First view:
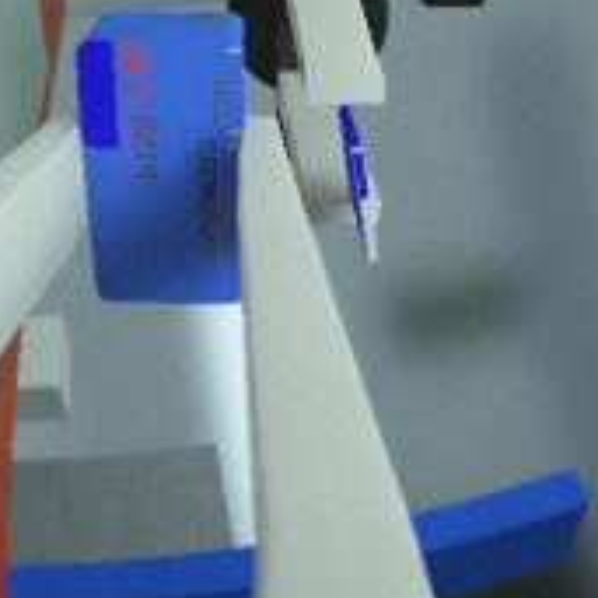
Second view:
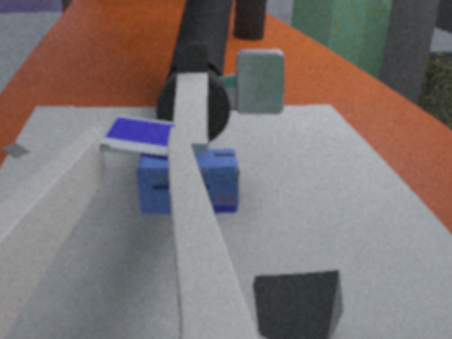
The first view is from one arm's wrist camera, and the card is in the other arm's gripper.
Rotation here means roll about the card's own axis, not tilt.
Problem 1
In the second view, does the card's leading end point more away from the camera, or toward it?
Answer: Away

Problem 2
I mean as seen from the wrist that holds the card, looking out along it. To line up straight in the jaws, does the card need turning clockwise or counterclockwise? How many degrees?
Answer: Counterclockwise, 9°
